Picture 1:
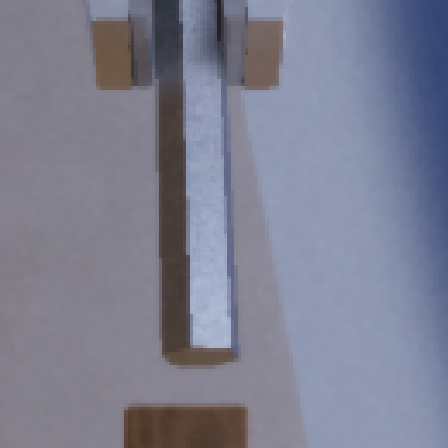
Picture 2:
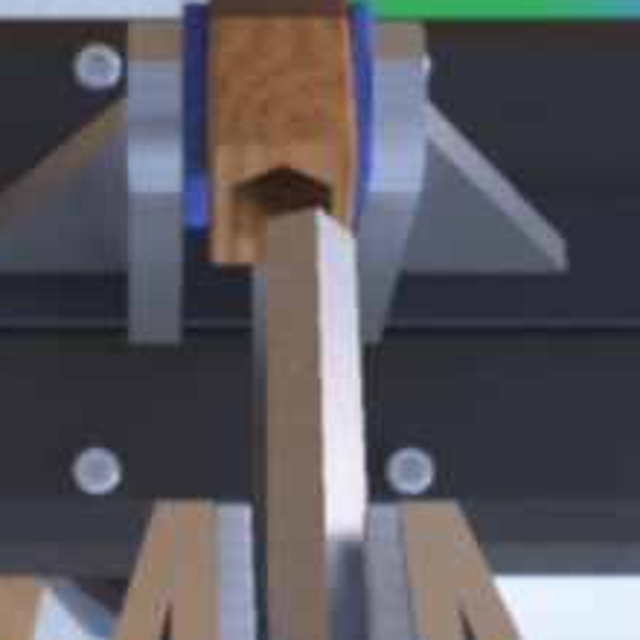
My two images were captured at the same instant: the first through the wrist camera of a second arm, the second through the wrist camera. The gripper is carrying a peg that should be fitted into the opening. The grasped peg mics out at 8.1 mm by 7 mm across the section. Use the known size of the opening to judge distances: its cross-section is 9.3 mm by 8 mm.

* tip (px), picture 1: (200, 357)
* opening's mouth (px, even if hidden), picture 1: (186, 414)
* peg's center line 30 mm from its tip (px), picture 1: (191, 89)
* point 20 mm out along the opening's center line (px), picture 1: (185, 217)
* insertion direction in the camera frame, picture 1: [0.01, 0.96, -0.29]
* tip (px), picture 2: (303, 248)
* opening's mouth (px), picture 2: (281, 208)
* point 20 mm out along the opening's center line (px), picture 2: (288, 391)
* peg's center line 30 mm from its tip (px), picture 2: (309, 520)
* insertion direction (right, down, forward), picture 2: [0.00, -0.78, 0.63]
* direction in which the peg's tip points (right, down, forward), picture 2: [0.02, -0.73, 0.69]
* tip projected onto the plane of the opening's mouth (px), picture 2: (300, 196)
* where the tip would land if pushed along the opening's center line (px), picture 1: (201, 415)
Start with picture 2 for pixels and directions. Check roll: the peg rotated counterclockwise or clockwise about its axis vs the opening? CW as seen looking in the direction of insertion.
clockwise
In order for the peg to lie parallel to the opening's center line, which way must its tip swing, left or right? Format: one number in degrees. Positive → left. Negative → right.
1
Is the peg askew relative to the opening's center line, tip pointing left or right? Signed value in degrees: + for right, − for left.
1
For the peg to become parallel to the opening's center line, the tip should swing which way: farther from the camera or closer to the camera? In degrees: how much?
closer, 5°
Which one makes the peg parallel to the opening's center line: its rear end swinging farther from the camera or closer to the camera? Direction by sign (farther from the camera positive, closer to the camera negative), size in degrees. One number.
5
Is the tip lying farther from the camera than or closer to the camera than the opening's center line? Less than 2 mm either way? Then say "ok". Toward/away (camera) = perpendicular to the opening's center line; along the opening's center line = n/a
ok
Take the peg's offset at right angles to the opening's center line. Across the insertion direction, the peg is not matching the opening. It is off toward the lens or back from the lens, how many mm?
Toward the lens, 1 mm.
